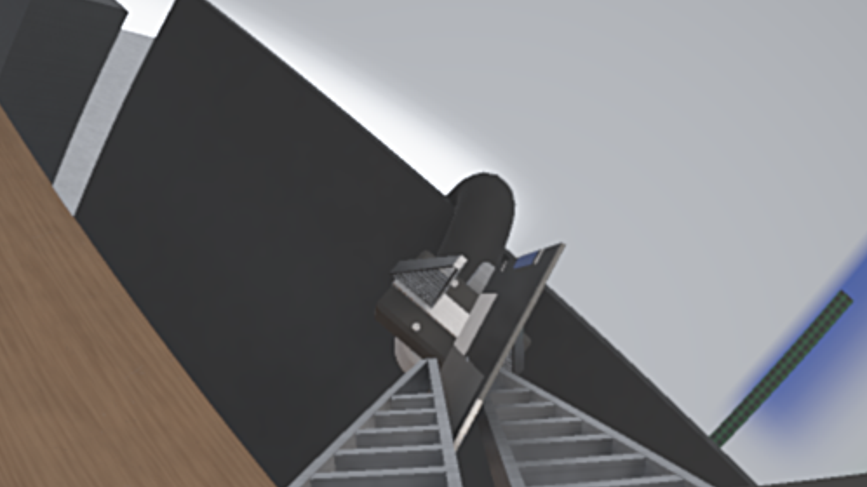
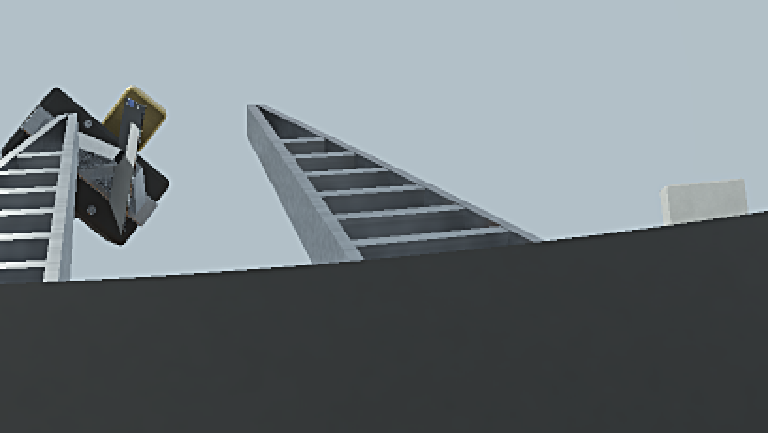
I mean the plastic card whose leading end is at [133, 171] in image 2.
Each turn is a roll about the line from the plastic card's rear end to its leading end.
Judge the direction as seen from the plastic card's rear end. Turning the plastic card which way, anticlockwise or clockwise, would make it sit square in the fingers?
anticlockwise
